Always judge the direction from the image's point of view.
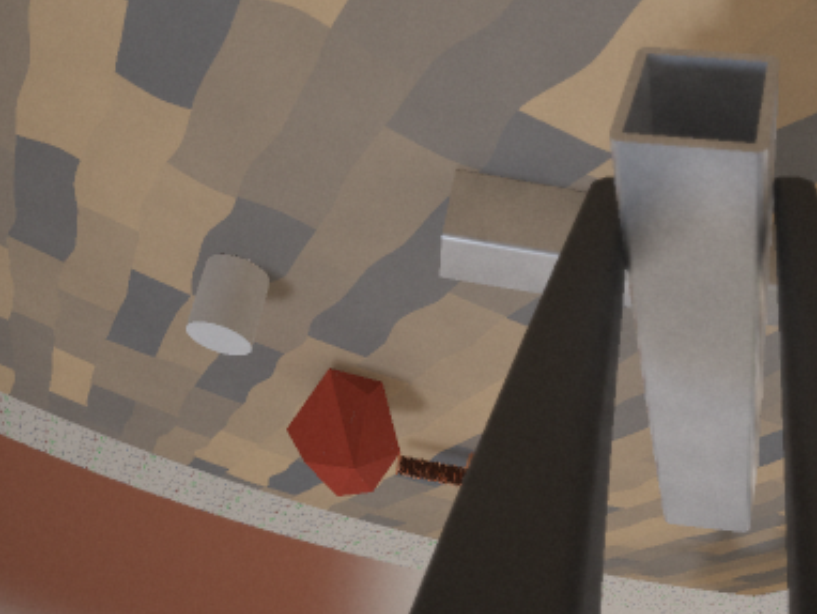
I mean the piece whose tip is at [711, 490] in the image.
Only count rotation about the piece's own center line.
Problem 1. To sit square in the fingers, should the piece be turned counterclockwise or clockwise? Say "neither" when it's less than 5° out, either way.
counterclockwise
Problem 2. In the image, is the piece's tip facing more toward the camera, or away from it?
away
